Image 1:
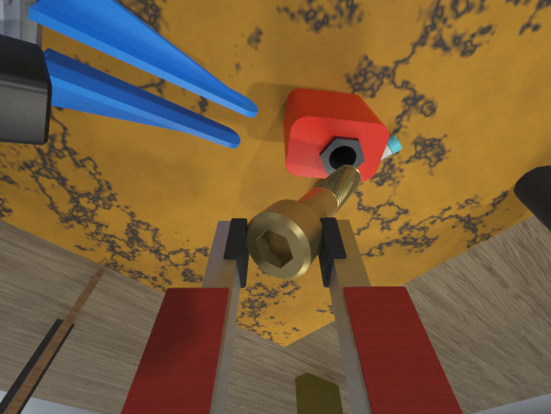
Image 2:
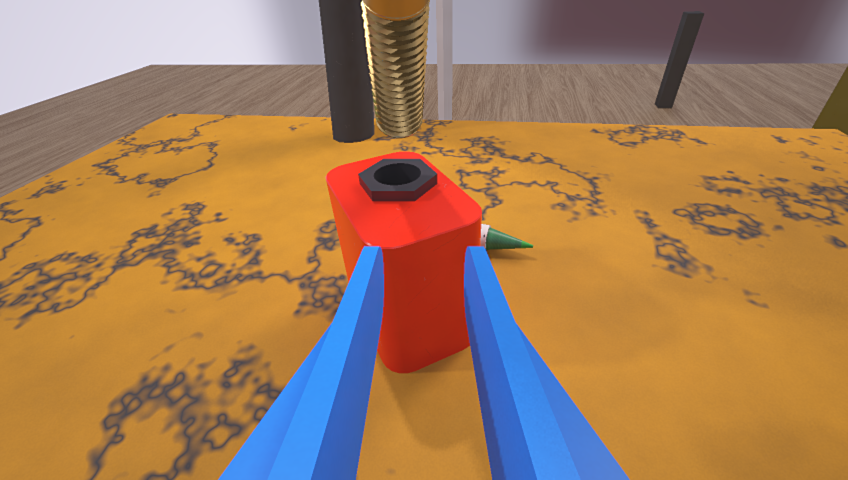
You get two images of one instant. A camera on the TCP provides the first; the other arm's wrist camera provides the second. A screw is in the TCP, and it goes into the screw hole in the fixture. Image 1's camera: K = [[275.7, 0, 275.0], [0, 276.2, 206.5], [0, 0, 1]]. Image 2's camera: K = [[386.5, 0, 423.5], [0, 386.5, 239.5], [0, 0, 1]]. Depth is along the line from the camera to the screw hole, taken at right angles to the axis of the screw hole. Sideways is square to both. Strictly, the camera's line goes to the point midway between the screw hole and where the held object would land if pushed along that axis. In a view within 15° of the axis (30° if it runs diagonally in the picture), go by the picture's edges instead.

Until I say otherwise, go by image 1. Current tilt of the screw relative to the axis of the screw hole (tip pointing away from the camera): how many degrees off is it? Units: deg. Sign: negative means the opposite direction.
+26
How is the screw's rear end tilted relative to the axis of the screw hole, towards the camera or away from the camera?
Towards
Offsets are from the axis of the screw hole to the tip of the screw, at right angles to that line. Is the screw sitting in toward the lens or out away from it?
out
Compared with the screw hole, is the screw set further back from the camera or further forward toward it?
Further back
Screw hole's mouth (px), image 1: (342, 158)
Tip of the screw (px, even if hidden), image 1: (347, 177)
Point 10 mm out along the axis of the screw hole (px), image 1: (345, 164)
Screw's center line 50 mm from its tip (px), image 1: (324, 200)
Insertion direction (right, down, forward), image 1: [0.00, -0.61, 0.79]
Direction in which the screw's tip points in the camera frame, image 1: [0.49, -0.35, 0.80]
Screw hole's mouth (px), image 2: (397, 173)
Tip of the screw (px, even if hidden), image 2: (399, 119)
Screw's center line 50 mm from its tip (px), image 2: (396, 9)
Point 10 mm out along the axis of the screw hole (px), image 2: (395, 153)
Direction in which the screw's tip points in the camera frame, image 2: [-0.04, 0.36, 0.93]
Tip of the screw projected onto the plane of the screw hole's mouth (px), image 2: (403, 172)
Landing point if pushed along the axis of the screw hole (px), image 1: (341, 161)
